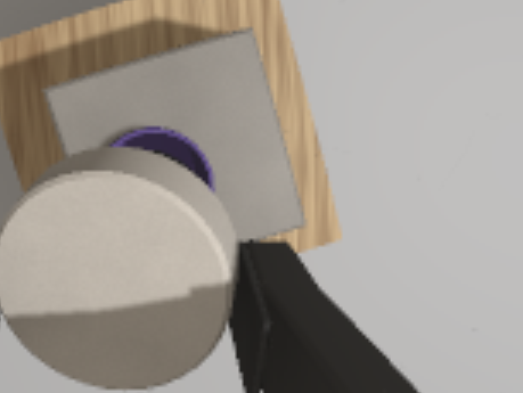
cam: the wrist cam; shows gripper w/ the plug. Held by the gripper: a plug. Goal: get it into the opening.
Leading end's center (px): [148, 203]
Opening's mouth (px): [154, 188]
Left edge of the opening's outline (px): [98, 188]
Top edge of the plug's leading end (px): [146, 149]
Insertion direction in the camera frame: [-0.01, -0.27, 0.96]
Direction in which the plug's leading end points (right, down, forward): [0.23, -0.47, 0.85]
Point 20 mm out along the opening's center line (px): [159, 199]
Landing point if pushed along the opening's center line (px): [136, 171]

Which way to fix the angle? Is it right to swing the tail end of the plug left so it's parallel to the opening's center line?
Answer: No

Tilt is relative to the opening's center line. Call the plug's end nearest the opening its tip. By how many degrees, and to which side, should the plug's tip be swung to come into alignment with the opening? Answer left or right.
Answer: 14 degrees, left

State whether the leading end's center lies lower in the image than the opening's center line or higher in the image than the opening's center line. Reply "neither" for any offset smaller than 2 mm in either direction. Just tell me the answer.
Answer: Higher

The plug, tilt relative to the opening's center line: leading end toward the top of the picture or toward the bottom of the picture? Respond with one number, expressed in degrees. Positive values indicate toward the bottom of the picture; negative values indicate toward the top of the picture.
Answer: -13

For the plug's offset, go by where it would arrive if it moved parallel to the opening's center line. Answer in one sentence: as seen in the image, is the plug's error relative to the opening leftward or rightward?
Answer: Its error is leftward.

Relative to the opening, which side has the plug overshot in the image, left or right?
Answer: Left
